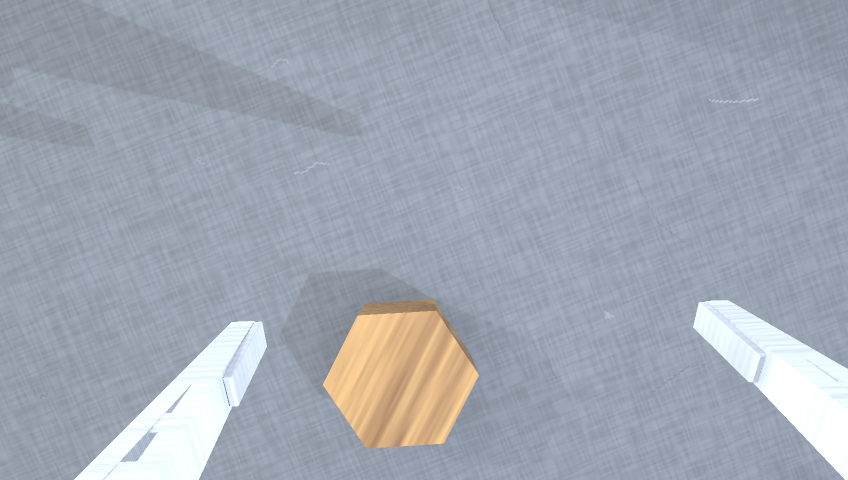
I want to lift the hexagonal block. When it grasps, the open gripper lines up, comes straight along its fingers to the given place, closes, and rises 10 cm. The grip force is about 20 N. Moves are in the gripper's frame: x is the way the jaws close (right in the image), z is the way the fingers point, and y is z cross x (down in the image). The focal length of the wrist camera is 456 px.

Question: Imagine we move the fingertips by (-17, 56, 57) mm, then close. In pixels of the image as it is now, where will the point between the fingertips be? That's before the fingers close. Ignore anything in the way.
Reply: (407, 370)

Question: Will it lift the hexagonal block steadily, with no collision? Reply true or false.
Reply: true
